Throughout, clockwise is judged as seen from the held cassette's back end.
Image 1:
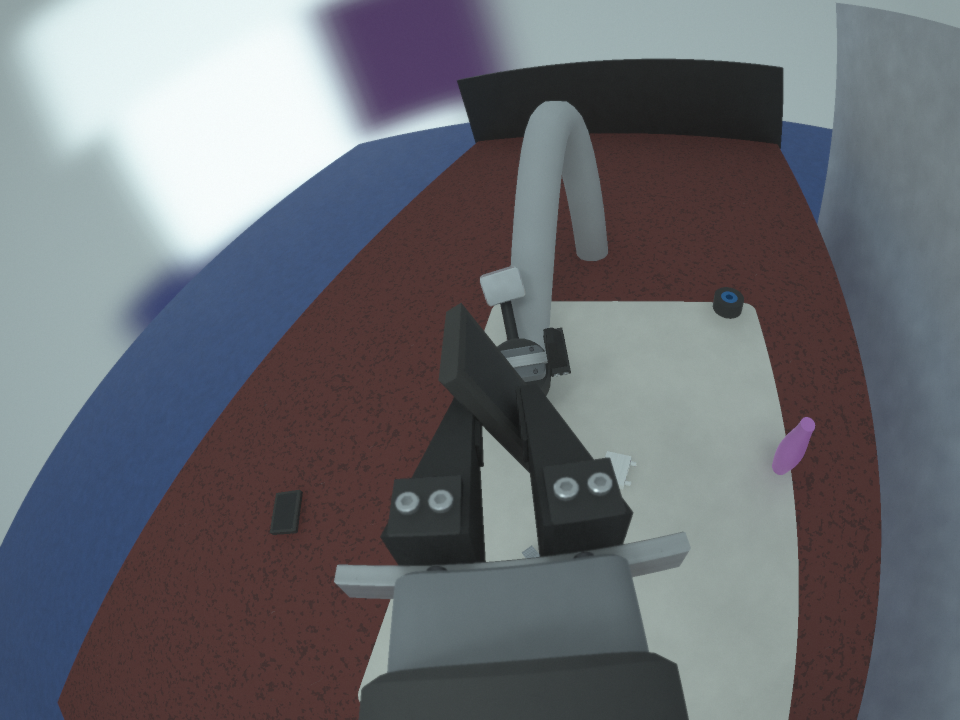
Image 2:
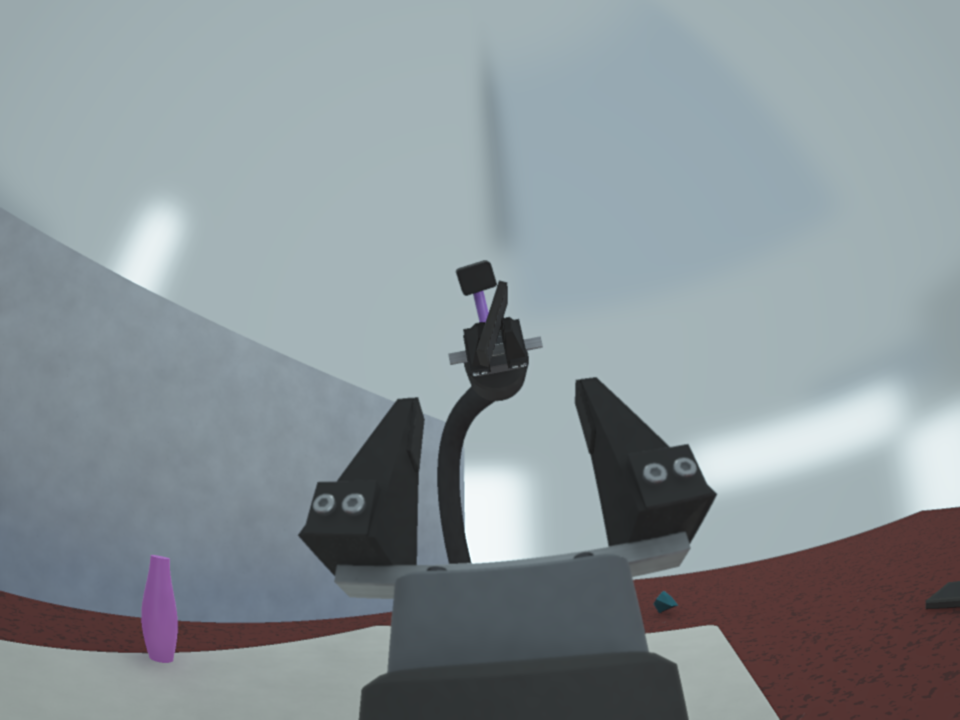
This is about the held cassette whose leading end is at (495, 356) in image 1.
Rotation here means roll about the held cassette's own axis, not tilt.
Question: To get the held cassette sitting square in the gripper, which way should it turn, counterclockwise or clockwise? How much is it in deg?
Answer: 27° clockwise

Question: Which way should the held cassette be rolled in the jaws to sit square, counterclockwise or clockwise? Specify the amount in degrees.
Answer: 27° clockwise
